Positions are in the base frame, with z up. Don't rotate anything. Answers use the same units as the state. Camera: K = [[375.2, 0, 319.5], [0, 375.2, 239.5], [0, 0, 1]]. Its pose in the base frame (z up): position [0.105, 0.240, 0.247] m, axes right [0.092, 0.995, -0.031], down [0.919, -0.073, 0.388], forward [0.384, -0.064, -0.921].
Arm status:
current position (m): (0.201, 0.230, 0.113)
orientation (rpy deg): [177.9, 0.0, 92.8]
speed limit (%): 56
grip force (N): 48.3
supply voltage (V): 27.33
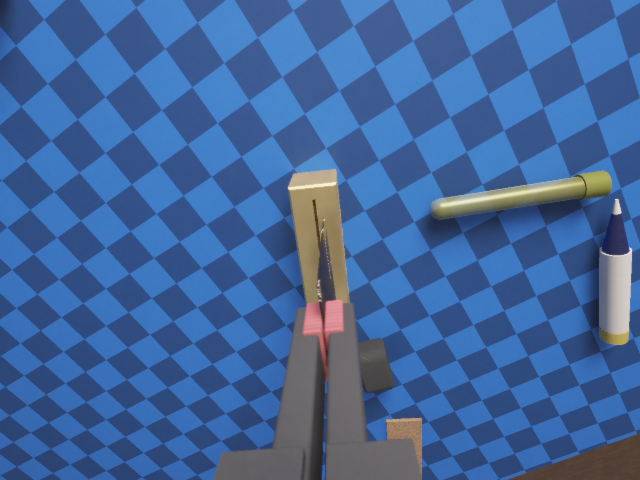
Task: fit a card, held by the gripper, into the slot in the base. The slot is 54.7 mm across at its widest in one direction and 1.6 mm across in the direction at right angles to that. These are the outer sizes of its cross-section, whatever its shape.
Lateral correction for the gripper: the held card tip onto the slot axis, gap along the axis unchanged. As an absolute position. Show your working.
Now at (0.201, 0.230, 0.113)
Move by (-0.010, -0.006, 0.000)
x: 0.201 - 0.010 = 0.191
y: 0.230 - 0.006 = 0.224
z: 0.113 + 0.000 = 0.113
Answer: (0.191, 0.224, 0.113)
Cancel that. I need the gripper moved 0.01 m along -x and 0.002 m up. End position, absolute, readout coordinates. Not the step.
(0.191, 0.230, 0.115)
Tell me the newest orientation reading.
[177.9, 0.0, 92.8]
